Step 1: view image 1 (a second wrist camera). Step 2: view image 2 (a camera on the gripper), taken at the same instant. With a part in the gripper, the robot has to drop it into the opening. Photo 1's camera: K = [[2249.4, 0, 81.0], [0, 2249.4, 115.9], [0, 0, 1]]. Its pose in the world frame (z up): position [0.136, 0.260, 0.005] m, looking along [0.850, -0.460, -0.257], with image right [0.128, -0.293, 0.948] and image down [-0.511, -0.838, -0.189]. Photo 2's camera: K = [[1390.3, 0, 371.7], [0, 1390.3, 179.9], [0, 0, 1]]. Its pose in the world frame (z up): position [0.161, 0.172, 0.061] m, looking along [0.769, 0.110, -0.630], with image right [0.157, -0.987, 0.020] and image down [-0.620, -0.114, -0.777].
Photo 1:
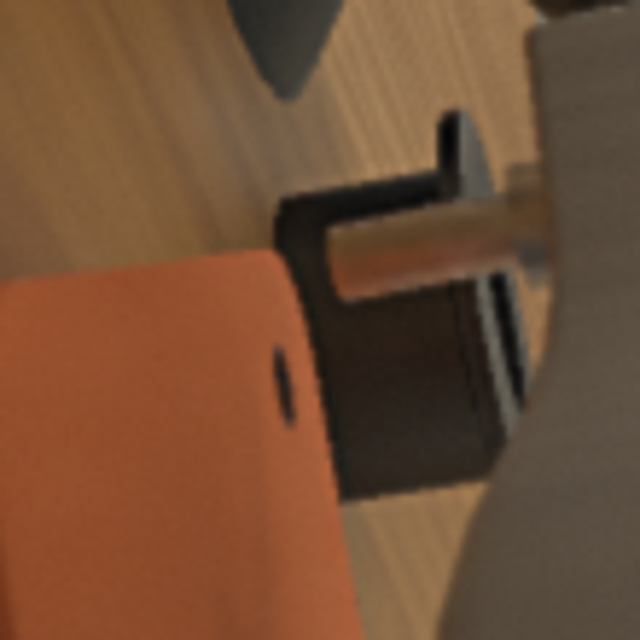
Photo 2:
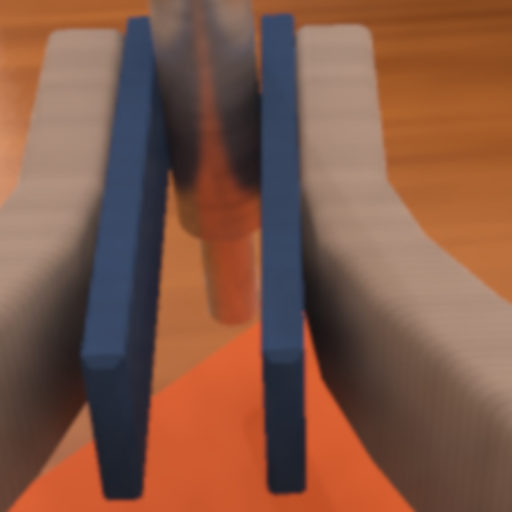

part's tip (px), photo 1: [337, 264]
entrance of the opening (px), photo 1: [284, 387]
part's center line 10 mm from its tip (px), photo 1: [521, 227]
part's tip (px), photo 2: [234, 307]
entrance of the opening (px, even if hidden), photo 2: [353, 351]
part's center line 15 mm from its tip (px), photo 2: [217, 155]
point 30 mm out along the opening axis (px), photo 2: [359, 35]
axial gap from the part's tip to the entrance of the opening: 5.4 mm
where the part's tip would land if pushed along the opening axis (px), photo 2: [237, 356]
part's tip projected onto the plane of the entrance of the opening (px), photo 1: [240, 281]
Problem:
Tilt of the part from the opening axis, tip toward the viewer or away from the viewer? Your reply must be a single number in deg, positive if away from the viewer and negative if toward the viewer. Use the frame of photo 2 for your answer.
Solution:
0
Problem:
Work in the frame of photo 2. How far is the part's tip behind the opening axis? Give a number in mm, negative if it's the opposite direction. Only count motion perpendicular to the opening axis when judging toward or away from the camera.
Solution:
-0.2
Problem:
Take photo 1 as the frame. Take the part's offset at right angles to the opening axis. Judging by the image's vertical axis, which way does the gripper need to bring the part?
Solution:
Down
